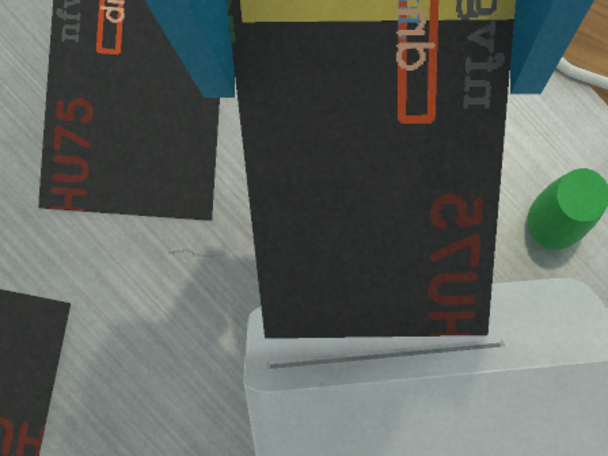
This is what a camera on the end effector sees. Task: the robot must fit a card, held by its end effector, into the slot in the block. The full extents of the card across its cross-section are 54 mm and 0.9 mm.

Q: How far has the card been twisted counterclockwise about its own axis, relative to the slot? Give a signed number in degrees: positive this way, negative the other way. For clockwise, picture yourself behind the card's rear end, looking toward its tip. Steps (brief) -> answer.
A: Across its tip, its midline runs from [270, 338] to [482, 335]
Matched to the slot, that would run from [270, 343] to [480, 329]
So it's rolled about 6° clockwise
Answer: -6

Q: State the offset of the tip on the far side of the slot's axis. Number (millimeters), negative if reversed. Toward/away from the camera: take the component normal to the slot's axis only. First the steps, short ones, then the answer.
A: Tip at [376, 336], slot at [386, 353]
Gap along the axis ≈ 2.5 mm
Pushed straight in, it lands at [377, 345]
Its miss has a component of 8.4 px away from the camera
Scale that way ≈ 1.94 px/mm
Offset = 8.4 / 1.94 = 4.3 mm
Answer: 4.3

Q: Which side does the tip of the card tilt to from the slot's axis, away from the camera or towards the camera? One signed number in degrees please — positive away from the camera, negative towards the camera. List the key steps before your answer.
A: If it were straight, the card would be seen about 63° from end-on
It's seen about 59° from end-on
Its rear end leans 63 - 59 = 4° towards the camera, so its tip points away from the camera
Answer: 4

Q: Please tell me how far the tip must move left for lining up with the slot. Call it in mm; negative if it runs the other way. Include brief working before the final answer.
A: Tip at [376, 336], slot at [386, 353]
Gap along the axis ≈ 2.5 mm
Pushed straight in, it lands at [377, 345]
Its miss has a component of 9.1 px left
Scale that way ≈ 4.14 px/mm
Offset = 9.1 / 4.14 = 2.2 mm
Answer: -2.2

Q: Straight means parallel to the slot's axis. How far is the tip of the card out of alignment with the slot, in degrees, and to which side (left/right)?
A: 2 degrees, left

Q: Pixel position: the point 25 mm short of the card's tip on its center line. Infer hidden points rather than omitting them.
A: [375, 240]

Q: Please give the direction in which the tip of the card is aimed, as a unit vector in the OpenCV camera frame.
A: [0.01, 0.80, 0.60]
